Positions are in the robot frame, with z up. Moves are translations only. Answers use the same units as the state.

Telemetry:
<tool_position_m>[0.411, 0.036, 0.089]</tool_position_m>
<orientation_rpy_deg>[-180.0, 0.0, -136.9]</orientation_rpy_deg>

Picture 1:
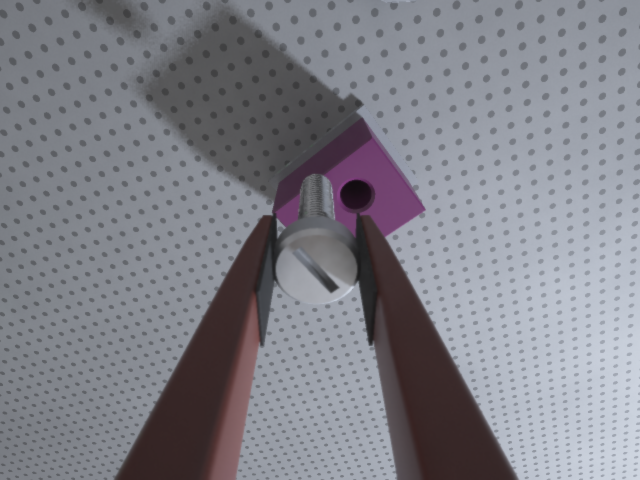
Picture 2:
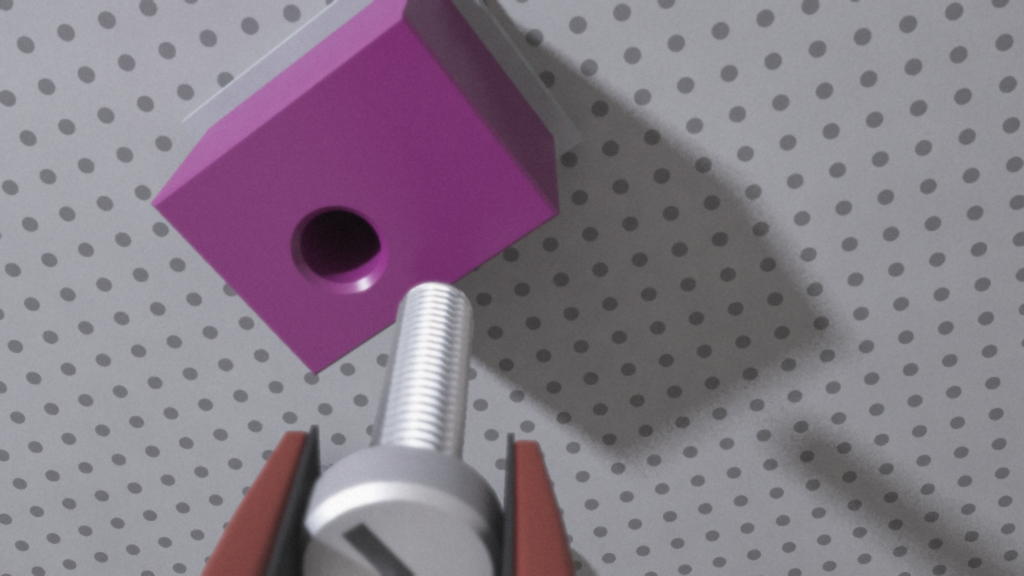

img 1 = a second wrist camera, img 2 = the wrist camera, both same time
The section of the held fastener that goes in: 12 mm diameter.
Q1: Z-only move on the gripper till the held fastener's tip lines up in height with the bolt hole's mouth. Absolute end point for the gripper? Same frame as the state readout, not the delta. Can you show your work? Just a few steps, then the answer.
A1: Now at [0.411, 0.036, 0.089]
Move by [0.000, 0.000, -0.008]
x: 0.411 + 0.000 = 0.411
y: 0.036 + 0.000 = 0.036
z: 0.089 - 0.008 = 0.081
So: [0.411, 0.036, 0.081]
